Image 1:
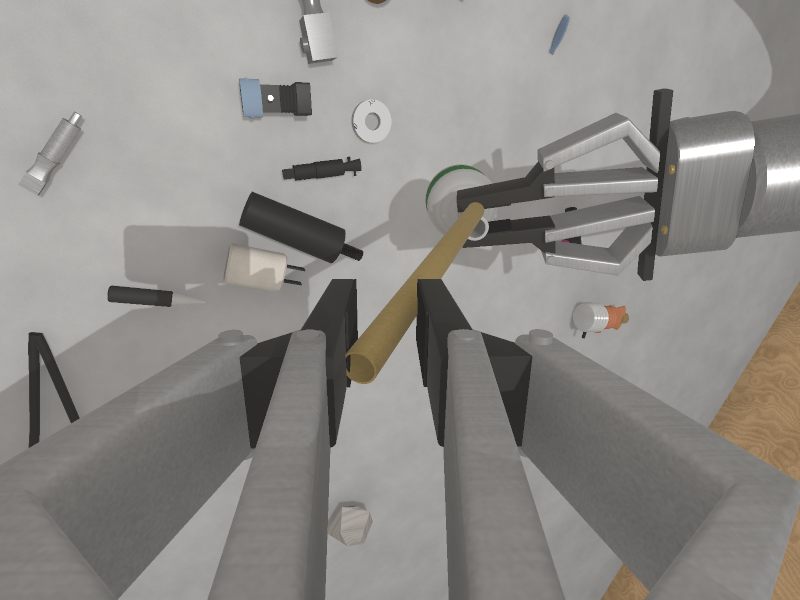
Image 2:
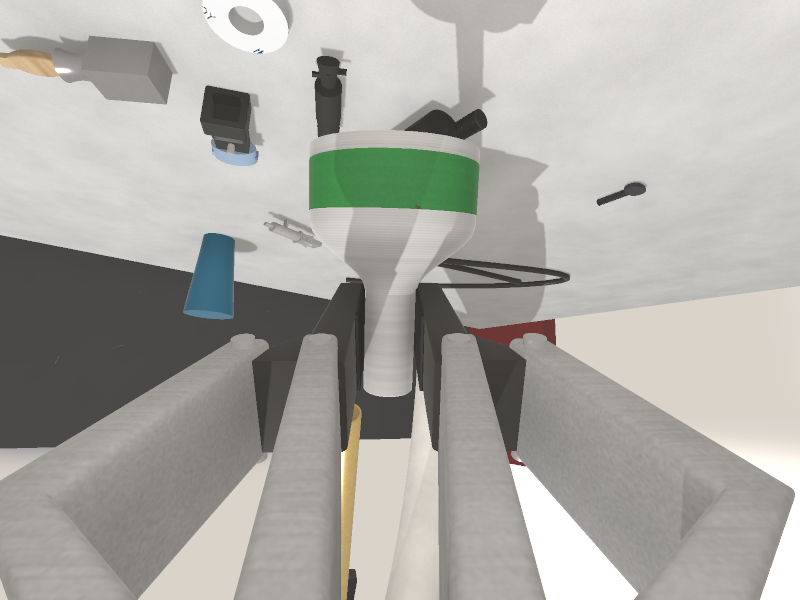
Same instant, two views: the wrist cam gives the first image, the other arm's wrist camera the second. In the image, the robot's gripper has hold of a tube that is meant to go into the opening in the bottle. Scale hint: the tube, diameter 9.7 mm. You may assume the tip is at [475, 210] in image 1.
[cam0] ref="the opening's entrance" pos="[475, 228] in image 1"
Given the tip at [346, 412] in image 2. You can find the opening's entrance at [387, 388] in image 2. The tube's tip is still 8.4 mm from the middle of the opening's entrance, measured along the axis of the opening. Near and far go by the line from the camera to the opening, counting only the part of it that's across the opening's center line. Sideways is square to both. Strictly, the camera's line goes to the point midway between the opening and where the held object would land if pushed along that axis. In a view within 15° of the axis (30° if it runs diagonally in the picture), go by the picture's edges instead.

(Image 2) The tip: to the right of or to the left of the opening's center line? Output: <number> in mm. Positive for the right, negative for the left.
-13
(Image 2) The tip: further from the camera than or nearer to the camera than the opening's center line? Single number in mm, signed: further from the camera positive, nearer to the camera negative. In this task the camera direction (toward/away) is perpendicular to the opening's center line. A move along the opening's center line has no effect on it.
1
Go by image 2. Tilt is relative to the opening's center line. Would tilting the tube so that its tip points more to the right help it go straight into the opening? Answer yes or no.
no
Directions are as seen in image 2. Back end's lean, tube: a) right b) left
b
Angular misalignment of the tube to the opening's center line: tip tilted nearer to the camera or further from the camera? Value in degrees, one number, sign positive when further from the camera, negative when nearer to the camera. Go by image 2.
-21
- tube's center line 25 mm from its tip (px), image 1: [466, 223]
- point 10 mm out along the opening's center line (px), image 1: [478, 233]
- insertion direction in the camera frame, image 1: [-0.01, -0.46, 0.89]
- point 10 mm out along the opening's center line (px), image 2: [386, 418]
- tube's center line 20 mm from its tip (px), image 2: [344, 455]
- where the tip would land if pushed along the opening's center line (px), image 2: [346, 387]
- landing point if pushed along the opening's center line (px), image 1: [473, 207]
